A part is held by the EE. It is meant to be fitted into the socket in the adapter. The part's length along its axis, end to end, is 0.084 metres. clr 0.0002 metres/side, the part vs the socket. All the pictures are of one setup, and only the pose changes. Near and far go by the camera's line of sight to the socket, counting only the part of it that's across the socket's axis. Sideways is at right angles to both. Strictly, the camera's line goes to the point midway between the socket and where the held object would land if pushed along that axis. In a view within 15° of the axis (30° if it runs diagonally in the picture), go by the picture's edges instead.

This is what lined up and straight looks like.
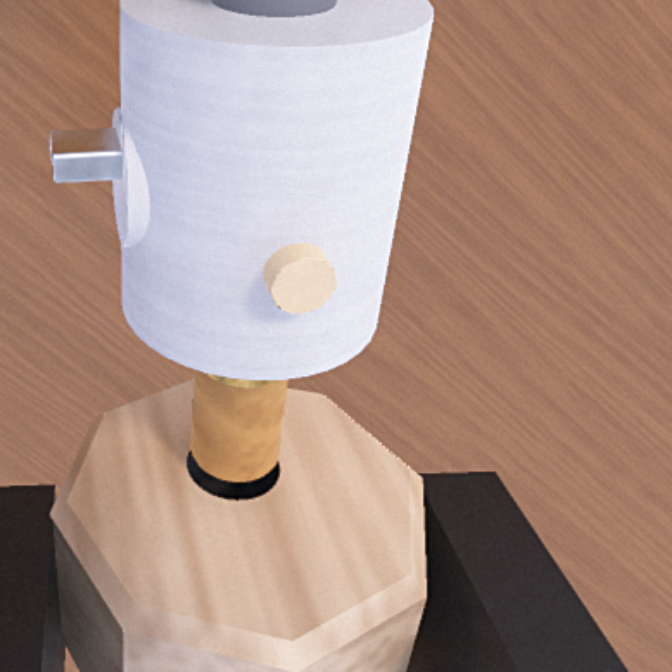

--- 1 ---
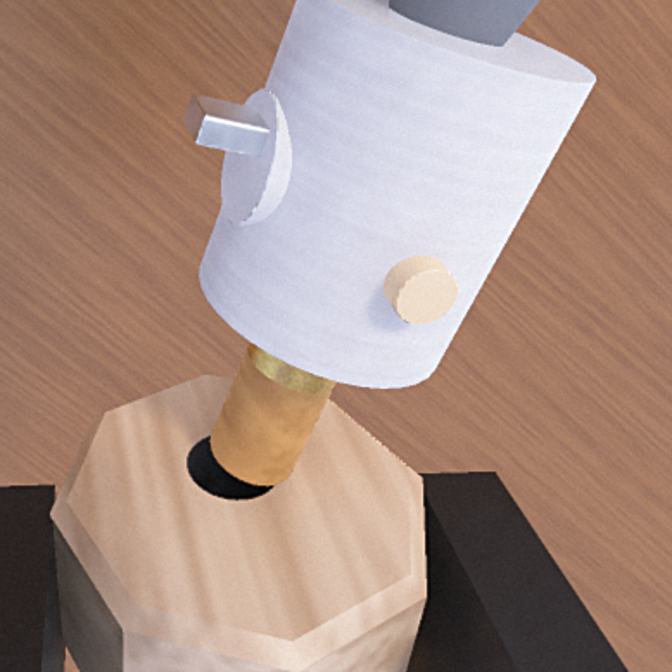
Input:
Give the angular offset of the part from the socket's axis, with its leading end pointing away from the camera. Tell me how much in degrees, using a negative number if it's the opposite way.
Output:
-5

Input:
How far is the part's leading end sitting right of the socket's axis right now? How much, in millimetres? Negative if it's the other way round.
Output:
1.6

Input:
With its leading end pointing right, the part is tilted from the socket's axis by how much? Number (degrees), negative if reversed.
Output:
-15

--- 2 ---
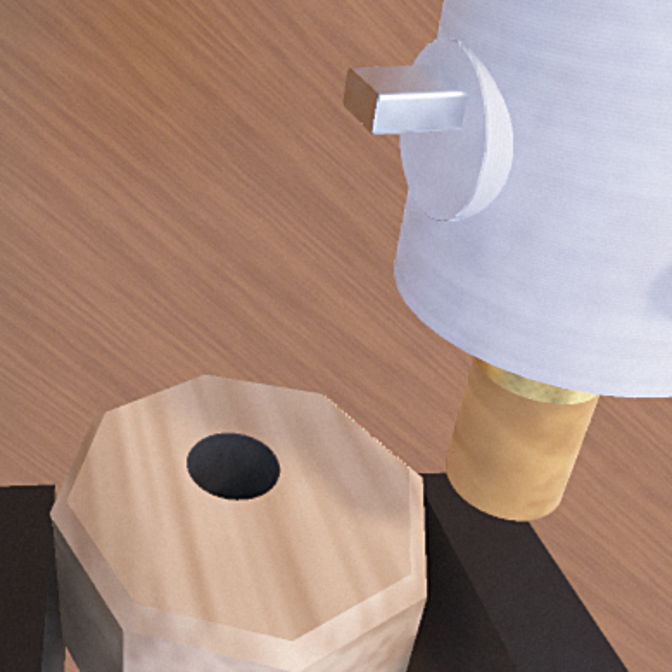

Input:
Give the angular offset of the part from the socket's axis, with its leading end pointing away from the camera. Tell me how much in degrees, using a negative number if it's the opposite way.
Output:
0

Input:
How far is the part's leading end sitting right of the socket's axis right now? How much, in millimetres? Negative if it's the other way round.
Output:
23.2

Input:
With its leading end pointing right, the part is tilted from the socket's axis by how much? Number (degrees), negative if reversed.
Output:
0

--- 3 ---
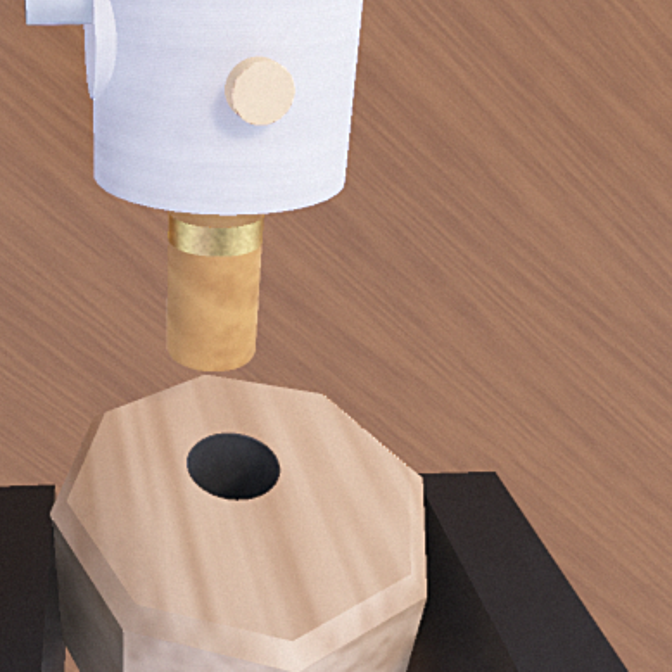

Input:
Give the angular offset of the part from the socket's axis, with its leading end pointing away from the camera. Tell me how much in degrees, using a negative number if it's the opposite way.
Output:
-8

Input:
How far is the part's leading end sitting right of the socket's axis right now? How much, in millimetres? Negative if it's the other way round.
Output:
-3.1

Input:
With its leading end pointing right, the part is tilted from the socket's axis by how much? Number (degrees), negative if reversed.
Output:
1
